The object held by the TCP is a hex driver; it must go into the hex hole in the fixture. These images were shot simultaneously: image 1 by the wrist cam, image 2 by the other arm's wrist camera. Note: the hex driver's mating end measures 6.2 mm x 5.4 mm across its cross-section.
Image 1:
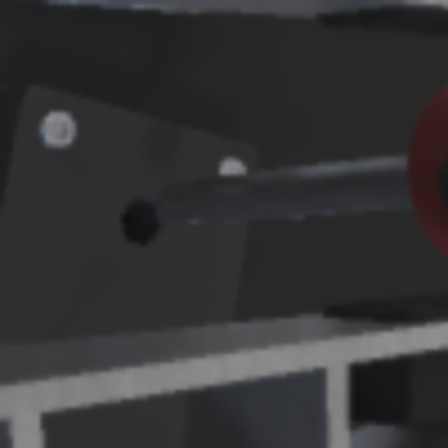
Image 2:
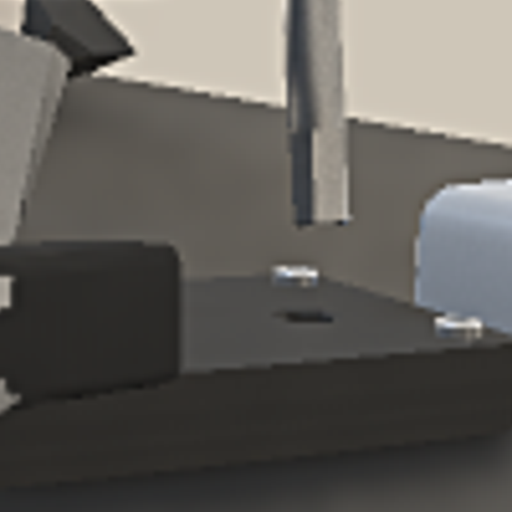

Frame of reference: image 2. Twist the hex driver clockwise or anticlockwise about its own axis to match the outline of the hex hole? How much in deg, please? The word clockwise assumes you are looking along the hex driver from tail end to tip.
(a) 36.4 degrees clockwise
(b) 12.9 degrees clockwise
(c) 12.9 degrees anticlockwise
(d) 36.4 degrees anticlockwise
b
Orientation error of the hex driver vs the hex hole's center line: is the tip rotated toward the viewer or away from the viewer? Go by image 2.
Toward
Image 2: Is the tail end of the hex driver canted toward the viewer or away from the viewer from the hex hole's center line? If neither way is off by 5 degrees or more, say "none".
Away
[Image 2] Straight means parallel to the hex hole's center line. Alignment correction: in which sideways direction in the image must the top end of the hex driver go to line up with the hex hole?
Right
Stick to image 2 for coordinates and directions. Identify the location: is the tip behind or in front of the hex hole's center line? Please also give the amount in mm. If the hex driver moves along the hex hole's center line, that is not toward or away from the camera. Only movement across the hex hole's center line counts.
2.9 mm behind
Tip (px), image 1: [175, 203]
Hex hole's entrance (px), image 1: [142, 222]
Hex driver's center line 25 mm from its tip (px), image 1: [261, 195]
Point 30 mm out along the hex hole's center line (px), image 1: [278, 224]
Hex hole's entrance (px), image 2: [307, 315]
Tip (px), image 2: [322, 225]
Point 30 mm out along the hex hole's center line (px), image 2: [323, 33]
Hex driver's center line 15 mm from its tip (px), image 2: [314, 85]
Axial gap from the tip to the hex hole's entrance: 9.3 mm
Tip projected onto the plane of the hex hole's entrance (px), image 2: [317, 311]
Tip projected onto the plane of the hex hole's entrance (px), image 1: [135, 202]
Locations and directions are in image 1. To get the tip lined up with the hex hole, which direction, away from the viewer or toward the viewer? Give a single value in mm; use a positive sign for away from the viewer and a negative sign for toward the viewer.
1.3
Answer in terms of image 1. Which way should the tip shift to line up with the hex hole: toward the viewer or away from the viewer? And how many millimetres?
1.3 mm away
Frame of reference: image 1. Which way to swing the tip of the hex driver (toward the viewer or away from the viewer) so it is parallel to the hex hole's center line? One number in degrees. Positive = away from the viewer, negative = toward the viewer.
-11.1
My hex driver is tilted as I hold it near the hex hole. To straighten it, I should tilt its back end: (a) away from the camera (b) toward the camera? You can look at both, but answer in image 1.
a
